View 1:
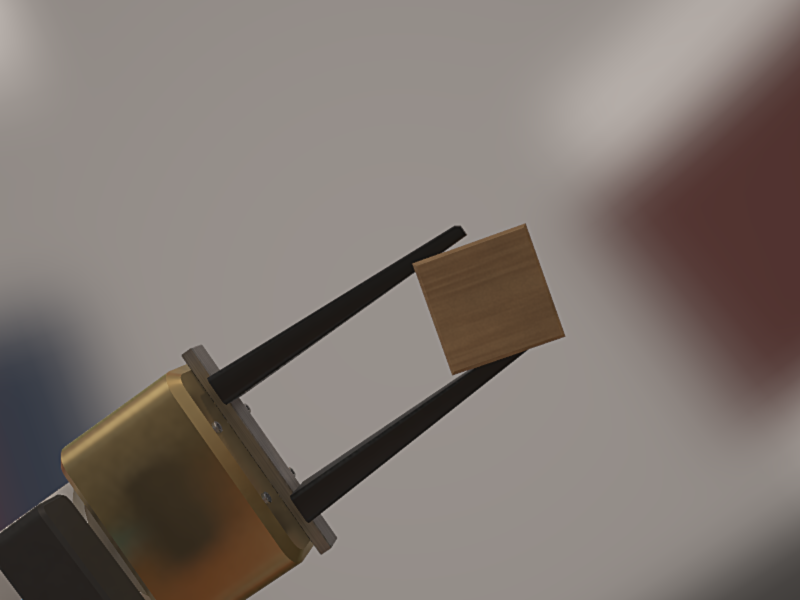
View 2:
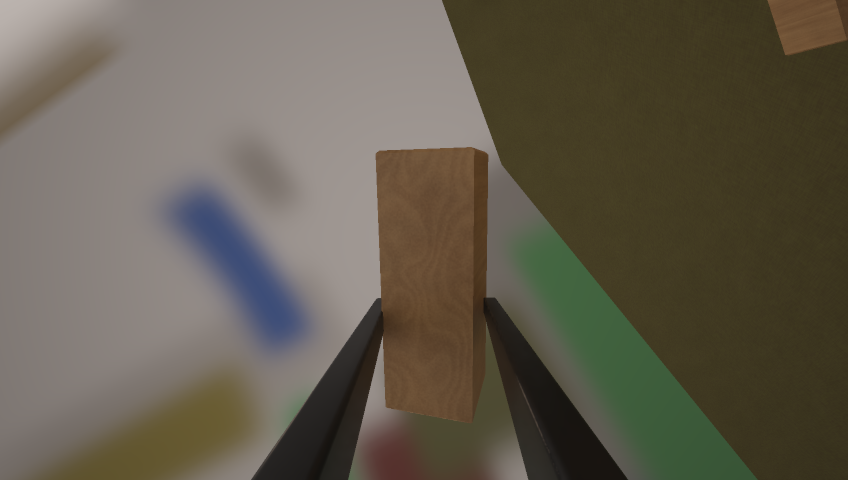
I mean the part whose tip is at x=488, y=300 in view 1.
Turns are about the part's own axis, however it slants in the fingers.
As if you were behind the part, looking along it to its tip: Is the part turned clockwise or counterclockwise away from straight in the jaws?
Counterclockwise
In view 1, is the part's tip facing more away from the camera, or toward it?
Toward
